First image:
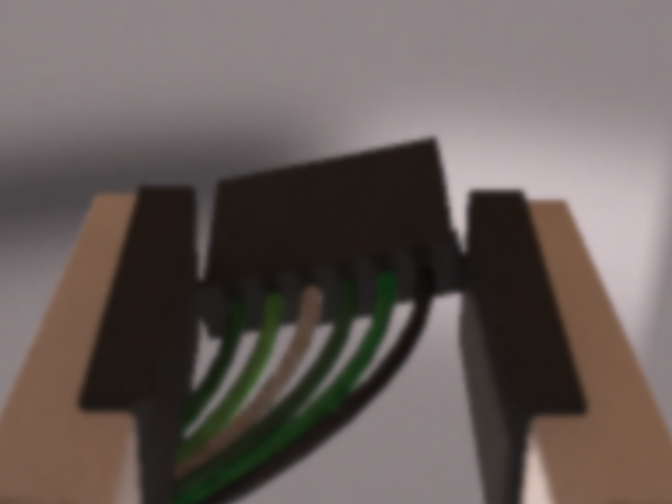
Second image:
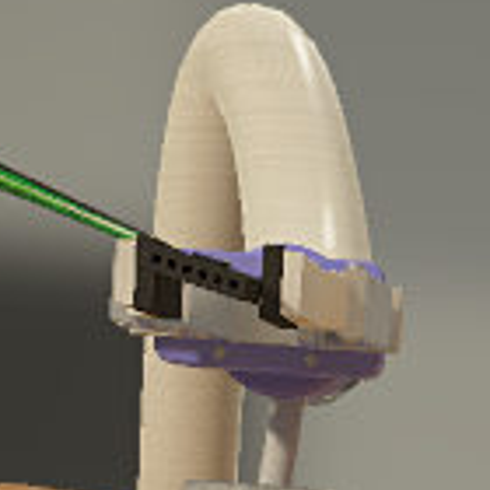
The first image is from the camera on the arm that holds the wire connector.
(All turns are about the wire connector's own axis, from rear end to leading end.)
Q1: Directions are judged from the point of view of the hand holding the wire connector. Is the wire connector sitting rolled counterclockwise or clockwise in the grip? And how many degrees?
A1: 14.1 deg counterclockwise

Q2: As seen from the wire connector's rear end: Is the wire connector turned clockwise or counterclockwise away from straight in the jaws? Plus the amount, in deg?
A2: 14.1 deg counterclockwise

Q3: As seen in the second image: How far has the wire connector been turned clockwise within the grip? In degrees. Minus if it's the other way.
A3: 14.1
